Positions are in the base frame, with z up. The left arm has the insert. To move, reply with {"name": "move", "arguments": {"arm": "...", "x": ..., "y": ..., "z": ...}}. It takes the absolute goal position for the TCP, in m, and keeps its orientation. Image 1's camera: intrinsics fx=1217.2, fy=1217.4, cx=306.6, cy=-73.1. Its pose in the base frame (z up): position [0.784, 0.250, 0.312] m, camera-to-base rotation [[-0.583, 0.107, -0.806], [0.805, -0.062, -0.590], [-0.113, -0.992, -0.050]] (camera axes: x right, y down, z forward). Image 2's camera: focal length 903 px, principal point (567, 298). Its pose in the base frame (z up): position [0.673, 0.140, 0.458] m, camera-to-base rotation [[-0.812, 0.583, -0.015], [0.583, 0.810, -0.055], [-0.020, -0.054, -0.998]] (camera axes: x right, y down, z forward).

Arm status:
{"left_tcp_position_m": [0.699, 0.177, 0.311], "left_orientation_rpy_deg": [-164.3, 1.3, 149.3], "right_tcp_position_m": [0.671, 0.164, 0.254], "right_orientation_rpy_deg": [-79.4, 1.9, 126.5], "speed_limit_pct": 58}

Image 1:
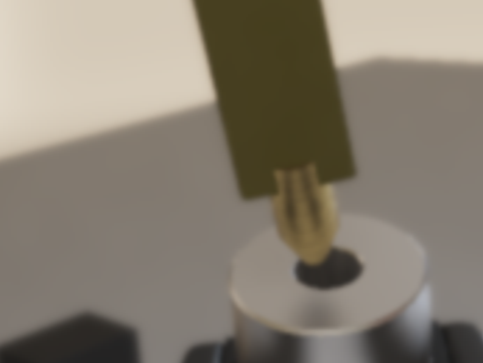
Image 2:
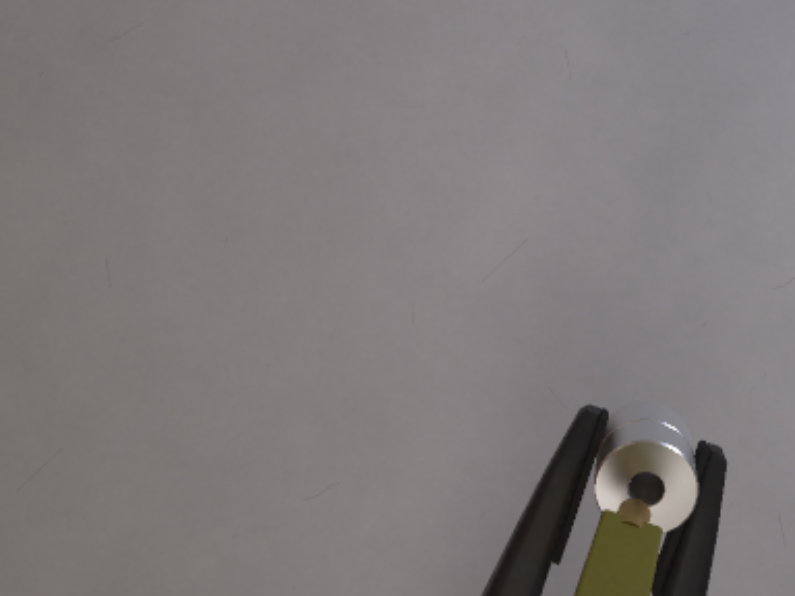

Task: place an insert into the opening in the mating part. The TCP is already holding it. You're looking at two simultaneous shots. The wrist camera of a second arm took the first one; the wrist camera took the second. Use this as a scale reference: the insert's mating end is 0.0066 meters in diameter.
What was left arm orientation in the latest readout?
[-164.3, 1.3, 149.3]

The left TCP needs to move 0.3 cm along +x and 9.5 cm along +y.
{"name": "move", "arguments": {"arm": "left", "x": 0.702, "y": 0.272, "z": 0.311}}
